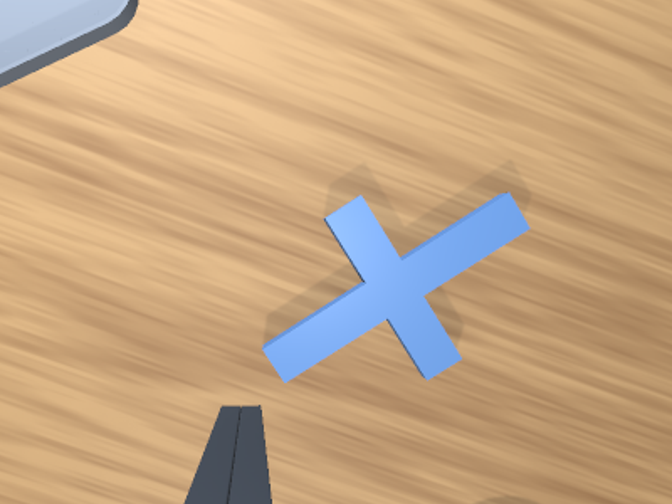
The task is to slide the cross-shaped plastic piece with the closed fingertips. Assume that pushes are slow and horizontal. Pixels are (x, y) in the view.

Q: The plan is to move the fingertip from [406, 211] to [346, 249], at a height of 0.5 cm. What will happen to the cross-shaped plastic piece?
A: It slides, and turns counterclockwise by about 25° (seen from above).
